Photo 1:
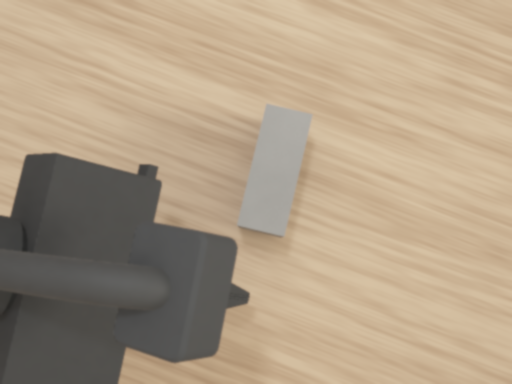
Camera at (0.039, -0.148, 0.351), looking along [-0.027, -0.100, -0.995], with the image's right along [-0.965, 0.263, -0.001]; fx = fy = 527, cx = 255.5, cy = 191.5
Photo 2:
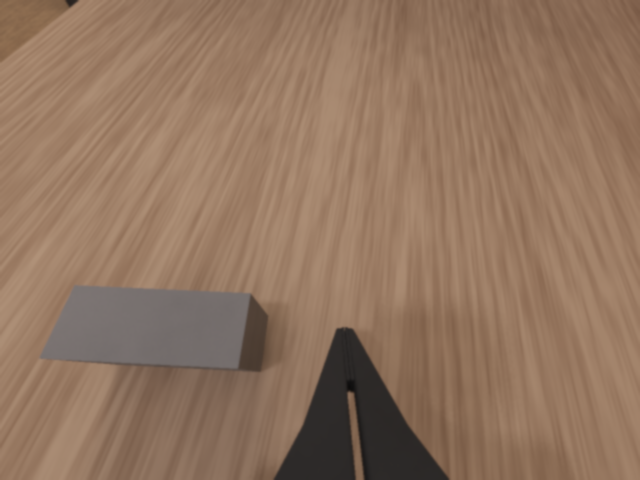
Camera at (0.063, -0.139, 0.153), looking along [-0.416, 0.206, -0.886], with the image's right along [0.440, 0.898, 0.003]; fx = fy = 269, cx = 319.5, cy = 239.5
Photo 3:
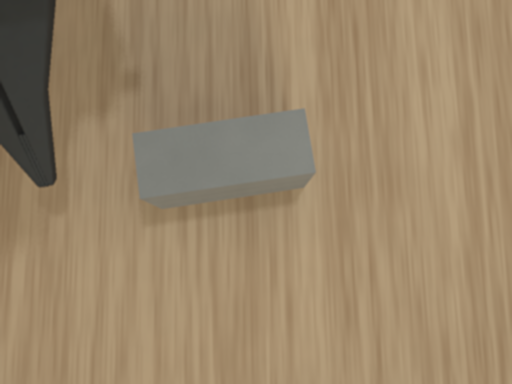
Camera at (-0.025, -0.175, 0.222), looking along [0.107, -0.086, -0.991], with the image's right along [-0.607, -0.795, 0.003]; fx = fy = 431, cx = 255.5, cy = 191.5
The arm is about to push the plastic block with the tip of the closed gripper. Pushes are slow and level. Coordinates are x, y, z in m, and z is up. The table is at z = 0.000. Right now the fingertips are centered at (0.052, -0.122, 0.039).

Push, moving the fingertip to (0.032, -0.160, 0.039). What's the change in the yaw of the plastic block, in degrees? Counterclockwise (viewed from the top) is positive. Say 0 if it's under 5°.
0

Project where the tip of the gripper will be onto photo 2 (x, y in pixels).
(237, 329)

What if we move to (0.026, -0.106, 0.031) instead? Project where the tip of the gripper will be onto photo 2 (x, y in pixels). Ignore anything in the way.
(346, 270)

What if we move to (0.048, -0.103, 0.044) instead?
(380, 299)

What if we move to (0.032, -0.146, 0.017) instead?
(276, 323)

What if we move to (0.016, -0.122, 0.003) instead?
(309, 283)

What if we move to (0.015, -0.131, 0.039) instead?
(287, 264)

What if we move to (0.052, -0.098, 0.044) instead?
(397, 303)

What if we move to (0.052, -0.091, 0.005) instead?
(389, 316)
